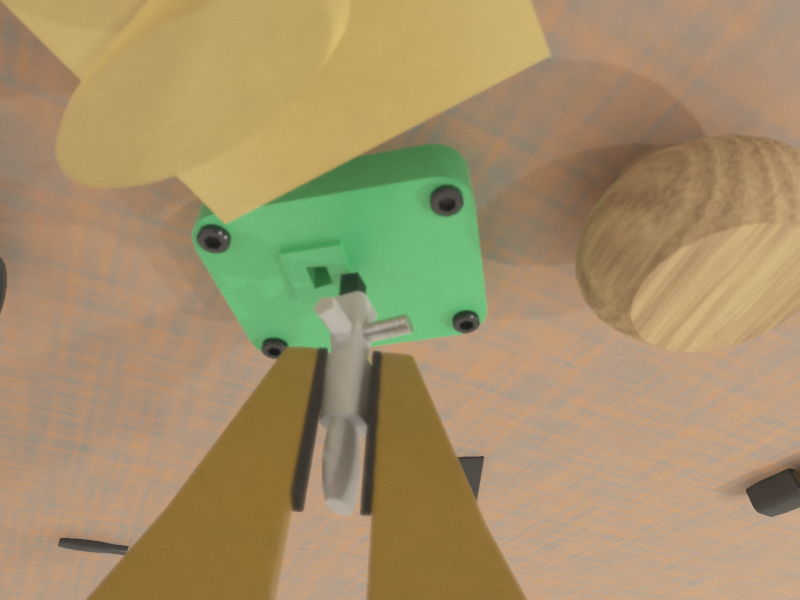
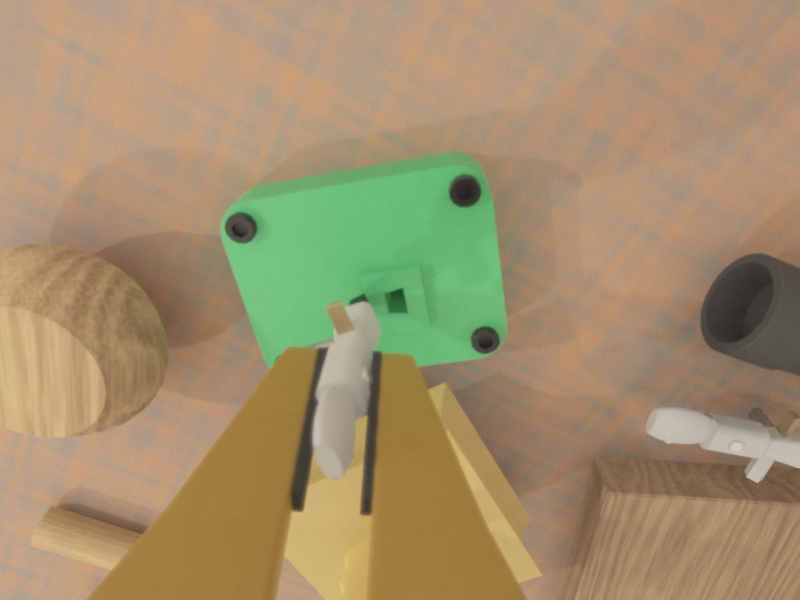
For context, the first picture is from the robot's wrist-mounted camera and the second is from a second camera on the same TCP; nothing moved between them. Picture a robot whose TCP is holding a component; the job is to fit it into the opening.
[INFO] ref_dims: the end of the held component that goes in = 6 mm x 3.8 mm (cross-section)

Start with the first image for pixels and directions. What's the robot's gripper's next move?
Turn the component 10° clockwise, as seen from its tail end. Move the component 7.6 mm to the left and 1.4 mm away from the viewer. Then slide it straight in.
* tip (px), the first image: [354, 280]
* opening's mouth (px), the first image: [320, 276]
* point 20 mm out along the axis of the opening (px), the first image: [311, 346]
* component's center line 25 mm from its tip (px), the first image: [348, 374]
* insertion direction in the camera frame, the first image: [-0.02, -0.72, 0.69]
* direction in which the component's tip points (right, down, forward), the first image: [-0.01, -0.73, 0.68]
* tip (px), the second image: [361, 306]
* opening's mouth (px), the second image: [396, 302]
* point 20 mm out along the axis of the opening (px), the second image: [390, 349]
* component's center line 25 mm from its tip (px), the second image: [348, 366]
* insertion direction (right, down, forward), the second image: [0.04, -0.46, 0.89]
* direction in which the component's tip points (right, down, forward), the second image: [0.03, -0.45, 0.89]
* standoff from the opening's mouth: 1.7 mm
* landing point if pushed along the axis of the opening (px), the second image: [362, 302]
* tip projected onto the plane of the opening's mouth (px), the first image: [354, 275]

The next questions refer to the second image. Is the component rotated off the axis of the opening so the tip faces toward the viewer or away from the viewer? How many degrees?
1° away
